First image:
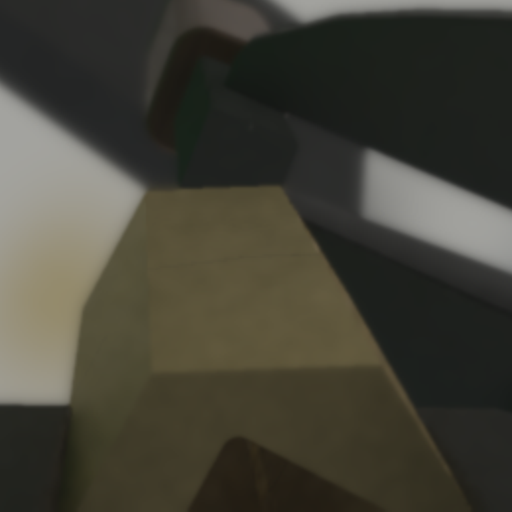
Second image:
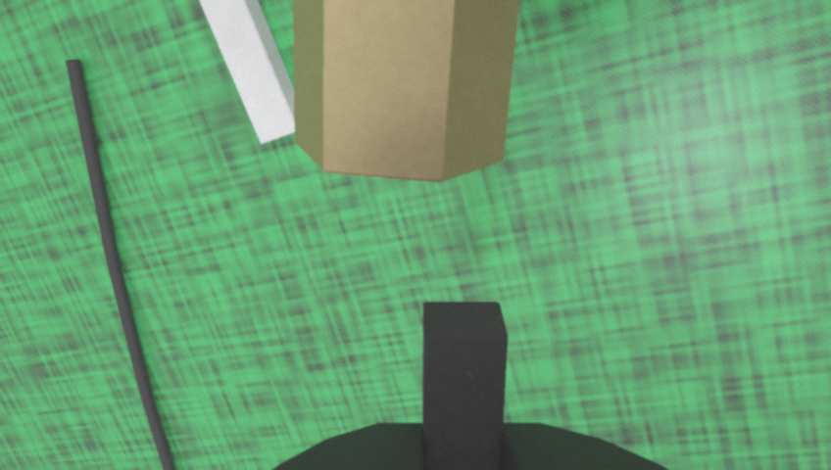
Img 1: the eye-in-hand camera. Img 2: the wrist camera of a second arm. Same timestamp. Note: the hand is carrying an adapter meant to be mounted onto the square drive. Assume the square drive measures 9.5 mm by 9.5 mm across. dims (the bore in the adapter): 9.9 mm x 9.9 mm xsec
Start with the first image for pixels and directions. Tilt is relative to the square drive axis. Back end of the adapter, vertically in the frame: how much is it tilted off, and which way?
3°, up
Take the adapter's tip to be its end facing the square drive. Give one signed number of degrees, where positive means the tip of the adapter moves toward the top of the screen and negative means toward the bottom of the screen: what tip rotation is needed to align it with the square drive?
3
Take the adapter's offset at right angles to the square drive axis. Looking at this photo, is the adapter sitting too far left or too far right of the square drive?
It's sitting too far left.
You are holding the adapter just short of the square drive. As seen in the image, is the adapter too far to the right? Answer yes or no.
No
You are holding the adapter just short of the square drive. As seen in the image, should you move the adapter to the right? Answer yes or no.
Yes
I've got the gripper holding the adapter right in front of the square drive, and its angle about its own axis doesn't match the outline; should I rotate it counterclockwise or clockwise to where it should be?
Rotate it 7° counterclockwise.
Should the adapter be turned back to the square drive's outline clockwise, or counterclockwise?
counterclockwise
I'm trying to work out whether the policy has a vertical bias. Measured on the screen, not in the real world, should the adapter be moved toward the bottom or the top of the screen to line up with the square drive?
Top
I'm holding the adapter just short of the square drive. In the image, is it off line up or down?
down
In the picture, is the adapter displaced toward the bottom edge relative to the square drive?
Yes
